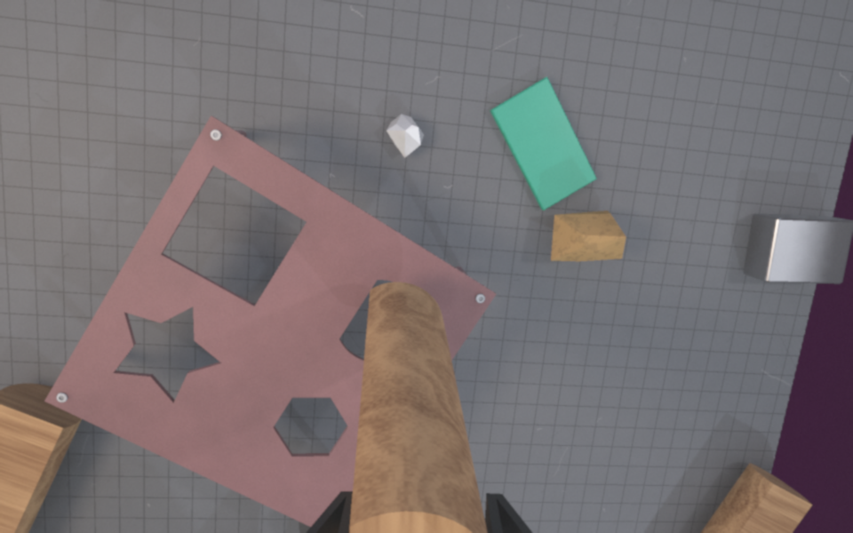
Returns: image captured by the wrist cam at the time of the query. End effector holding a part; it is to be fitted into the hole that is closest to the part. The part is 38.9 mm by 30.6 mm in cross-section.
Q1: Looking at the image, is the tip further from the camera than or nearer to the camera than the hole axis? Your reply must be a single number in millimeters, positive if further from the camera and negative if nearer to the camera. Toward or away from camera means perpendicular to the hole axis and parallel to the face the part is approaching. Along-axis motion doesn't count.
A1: -4

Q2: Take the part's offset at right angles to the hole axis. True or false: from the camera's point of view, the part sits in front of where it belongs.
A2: True

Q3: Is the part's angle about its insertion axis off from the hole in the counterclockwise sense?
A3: Yes.

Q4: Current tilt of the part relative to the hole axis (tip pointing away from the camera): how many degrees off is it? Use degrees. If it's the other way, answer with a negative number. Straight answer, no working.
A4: -6

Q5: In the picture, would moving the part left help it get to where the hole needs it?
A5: Yes

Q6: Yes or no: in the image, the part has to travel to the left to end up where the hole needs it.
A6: Yes
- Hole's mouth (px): (379, 322)
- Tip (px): (396, 325)
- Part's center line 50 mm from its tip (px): (398, 386)
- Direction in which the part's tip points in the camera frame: [-0.07, -0.33, 0.94]
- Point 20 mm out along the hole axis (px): (381, 336)
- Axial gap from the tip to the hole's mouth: 20 mm
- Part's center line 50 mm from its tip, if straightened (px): (408, 370)
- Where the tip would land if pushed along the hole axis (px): (393, 311)
